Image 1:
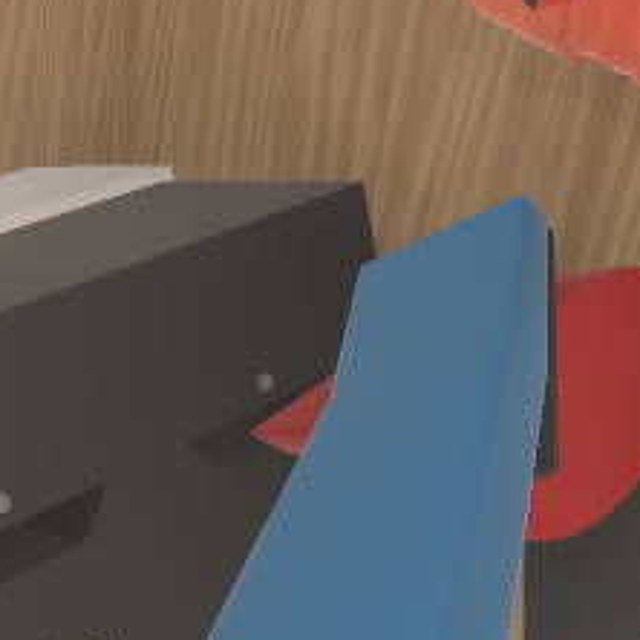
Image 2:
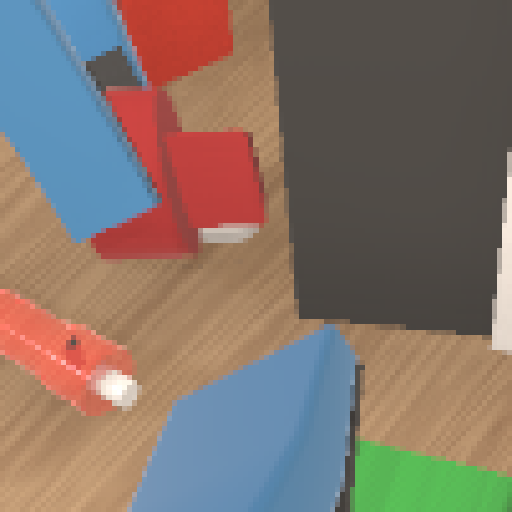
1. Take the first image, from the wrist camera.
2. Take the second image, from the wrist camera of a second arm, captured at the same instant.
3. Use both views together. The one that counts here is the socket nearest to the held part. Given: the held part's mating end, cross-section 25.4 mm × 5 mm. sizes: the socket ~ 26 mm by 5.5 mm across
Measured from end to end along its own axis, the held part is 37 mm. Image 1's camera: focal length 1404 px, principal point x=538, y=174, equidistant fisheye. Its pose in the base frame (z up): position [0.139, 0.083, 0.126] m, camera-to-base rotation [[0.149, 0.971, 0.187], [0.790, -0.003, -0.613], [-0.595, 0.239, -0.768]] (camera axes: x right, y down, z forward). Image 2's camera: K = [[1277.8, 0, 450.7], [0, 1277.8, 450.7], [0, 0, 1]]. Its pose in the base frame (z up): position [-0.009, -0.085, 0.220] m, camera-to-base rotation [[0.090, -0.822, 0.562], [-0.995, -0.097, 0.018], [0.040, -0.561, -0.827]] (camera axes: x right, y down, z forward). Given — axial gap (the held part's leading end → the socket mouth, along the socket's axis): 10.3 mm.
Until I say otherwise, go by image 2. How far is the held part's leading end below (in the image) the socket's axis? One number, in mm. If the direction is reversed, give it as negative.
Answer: 2.8

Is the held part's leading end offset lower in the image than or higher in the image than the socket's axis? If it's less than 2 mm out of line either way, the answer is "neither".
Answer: lower

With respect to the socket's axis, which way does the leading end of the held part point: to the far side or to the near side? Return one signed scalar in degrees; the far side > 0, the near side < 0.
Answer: 0

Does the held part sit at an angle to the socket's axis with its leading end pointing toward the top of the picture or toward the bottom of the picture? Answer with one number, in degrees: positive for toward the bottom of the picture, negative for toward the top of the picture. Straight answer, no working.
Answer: -8

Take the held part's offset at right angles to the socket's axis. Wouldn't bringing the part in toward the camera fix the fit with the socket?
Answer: No

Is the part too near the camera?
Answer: Yes

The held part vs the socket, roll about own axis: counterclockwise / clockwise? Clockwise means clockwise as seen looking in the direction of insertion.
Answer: counterclockwise

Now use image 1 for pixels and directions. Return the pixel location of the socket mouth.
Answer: x=273, y=424

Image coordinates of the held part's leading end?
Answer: x=325, y=402

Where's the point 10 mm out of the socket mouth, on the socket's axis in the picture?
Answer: x=330, y=435

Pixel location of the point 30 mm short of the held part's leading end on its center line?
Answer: x=542, y=397

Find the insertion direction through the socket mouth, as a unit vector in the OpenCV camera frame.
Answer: [-0.79, 0.00, 0.61]

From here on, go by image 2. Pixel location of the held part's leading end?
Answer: x=257, y=172

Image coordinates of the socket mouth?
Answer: x=308, y=163

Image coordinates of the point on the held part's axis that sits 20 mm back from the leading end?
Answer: x=165, y=176

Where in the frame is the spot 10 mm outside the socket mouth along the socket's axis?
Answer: x=262, y=159

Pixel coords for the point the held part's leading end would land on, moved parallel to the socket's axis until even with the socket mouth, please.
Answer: x=305, y=176

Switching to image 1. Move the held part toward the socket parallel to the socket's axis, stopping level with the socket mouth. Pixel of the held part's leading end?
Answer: x=266, y=393

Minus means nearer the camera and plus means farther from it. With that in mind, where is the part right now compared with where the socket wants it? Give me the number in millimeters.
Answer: -1.9 mm
